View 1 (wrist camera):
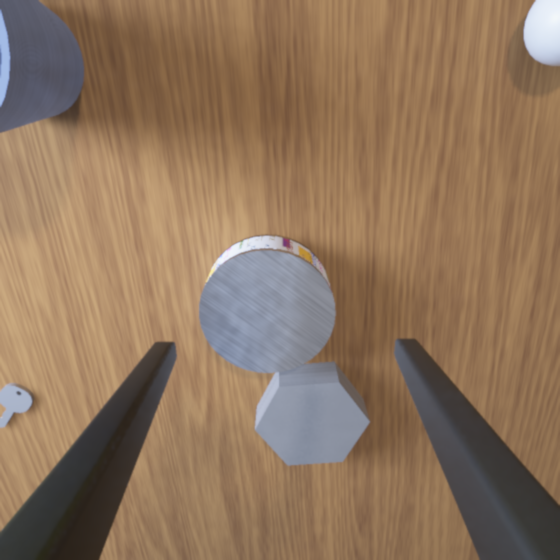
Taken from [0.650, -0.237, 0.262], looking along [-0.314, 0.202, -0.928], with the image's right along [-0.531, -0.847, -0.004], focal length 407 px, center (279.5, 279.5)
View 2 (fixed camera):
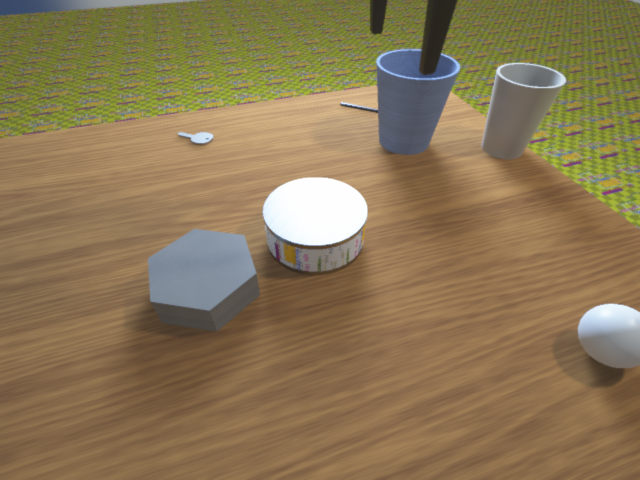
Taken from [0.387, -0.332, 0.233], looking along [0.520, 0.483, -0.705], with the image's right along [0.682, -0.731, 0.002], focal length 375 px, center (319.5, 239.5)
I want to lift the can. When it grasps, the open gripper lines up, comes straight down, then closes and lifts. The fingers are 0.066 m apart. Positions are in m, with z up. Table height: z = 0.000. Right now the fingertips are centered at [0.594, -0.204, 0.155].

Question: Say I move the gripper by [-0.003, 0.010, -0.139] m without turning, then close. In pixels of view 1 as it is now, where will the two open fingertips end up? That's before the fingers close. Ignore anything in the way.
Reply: [218, 242] and [324, 241]

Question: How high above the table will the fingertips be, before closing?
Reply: 0.017 m

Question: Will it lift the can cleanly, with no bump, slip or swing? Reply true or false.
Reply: false

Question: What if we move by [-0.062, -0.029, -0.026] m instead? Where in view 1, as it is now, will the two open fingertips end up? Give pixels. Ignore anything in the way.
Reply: [345, 395] and [513, 393]

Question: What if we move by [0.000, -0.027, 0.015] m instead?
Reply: [246, 332] and [508, 329]
